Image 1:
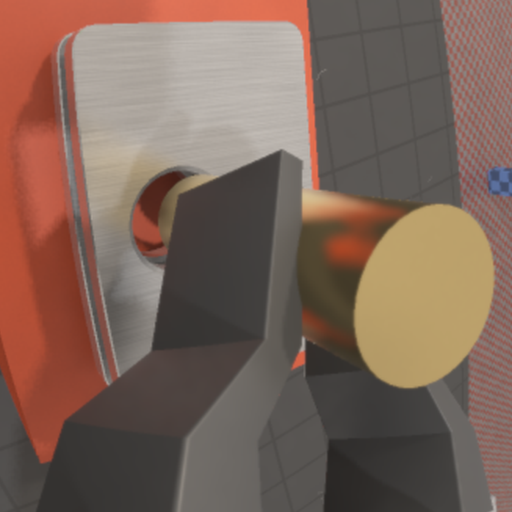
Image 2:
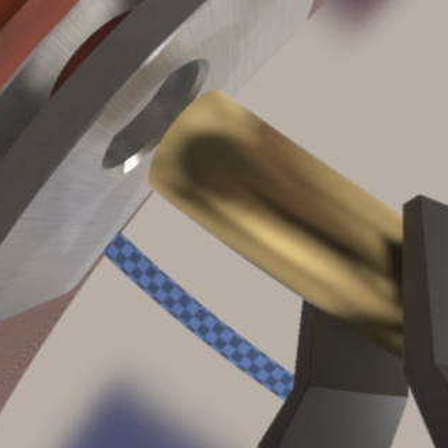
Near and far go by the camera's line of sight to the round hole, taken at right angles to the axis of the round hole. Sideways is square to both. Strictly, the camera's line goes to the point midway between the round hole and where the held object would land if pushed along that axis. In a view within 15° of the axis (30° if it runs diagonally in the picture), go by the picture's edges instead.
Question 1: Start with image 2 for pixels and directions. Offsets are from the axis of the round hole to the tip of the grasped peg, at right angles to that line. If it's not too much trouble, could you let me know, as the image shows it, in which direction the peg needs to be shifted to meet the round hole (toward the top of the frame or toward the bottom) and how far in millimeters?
Toward the bottom of the frame, 1 mm

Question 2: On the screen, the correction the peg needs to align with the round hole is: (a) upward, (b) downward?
(b) downward

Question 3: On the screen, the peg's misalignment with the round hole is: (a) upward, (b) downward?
(a) upward

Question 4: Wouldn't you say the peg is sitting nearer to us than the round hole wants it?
No

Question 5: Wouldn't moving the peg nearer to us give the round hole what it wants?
Yes

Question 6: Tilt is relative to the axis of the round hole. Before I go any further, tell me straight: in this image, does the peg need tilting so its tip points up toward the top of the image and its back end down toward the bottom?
Yes

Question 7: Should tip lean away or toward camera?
toward

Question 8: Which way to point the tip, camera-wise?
Toward the camera.
